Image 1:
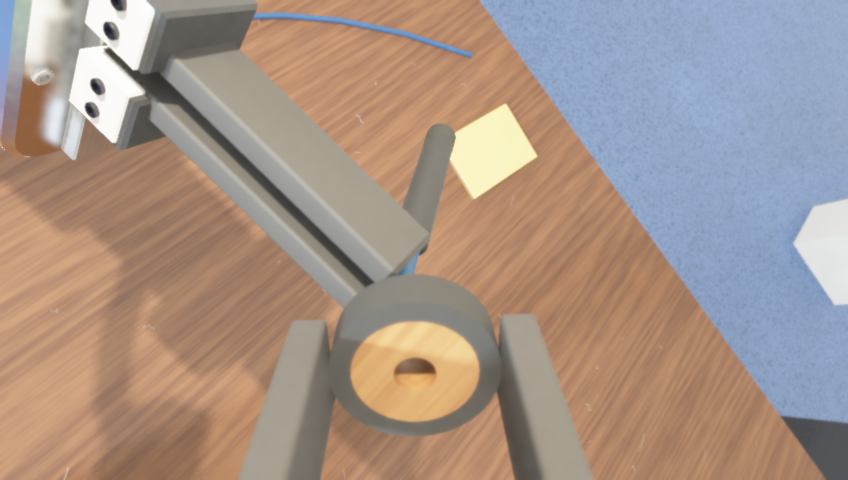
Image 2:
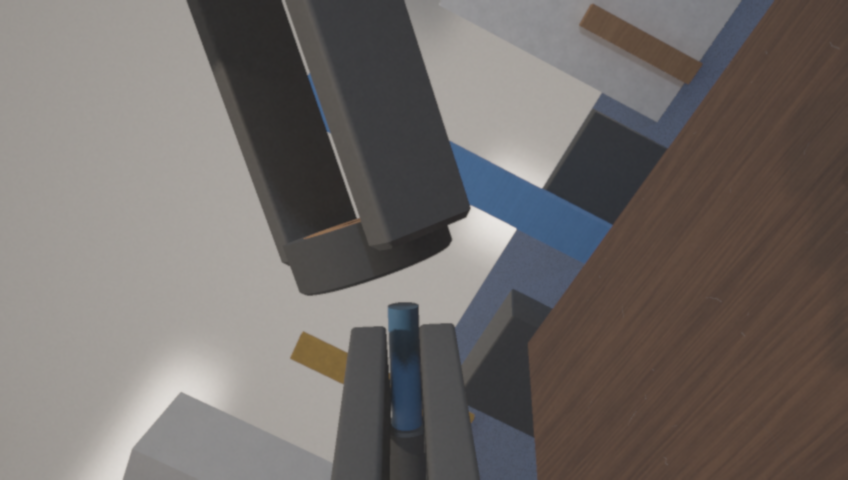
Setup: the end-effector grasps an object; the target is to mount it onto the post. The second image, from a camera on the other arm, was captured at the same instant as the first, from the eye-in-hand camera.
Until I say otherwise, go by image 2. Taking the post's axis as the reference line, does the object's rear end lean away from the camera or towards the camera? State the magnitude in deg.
2.2 degrees away
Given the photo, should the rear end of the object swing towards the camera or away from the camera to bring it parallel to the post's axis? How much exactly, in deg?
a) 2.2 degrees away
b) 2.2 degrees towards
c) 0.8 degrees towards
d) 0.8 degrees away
b
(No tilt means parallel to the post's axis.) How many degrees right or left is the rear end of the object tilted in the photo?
16.6° left.
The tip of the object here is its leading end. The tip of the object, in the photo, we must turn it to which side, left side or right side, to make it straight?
left
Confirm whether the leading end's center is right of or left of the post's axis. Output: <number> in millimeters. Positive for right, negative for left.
-5.4
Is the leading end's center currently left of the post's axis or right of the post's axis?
Left
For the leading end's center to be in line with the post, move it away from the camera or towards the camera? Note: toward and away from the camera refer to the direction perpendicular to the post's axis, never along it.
Towards
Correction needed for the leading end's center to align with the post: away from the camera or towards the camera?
Towards
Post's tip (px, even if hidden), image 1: [388, 314]
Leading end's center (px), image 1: [414, 340]
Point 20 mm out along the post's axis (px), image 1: [367, 382]
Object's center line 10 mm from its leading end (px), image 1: [415, 369]
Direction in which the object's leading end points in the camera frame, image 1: [-0.02, -0.45, 0.89]
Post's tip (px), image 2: [403, 305]
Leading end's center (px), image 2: [377, 267]
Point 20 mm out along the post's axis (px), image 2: [400, 215]
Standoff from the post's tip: 7.7 mm
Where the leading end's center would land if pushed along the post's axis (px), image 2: [379, 300]
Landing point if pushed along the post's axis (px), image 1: [420, 315]
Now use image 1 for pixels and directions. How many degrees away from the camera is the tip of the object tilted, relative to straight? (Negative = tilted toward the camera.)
14.8°
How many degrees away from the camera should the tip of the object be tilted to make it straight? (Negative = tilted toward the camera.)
-14.8°
